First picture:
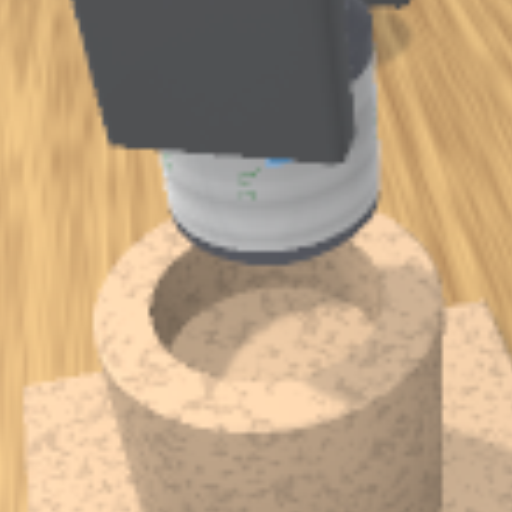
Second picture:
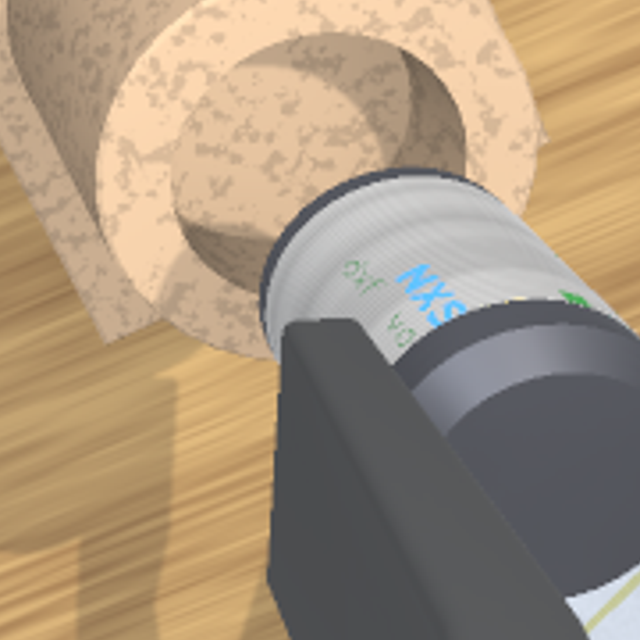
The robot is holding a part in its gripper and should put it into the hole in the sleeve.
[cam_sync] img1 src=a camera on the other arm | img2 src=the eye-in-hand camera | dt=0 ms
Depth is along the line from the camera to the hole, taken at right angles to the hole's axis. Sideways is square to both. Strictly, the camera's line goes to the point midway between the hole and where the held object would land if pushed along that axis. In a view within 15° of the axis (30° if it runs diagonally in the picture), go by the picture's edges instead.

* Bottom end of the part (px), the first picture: (276, 211)
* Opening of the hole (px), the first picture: (266, 297)
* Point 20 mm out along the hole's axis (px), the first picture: (247, 144)
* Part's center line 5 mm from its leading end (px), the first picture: (272, 171)
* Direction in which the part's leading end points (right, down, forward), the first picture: [0.05, 0.72, 0.69]
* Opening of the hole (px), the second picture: (318, 170)
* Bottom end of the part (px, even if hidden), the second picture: (382, 274)
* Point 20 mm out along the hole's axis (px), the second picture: (435, 312)
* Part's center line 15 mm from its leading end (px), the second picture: (484, 402)
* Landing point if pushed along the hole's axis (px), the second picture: (316, 193)
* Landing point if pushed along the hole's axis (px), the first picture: (286, 299)
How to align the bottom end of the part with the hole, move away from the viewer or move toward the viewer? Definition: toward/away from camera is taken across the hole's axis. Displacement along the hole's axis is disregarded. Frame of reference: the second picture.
Toward
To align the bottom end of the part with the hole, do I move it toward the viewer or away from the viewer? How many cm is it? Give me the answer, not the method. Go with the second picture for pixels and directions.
0.2 cm toward
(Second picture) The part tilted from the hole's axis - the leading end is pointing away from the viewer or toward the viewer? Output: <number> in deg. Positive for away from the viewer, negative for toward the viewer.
0
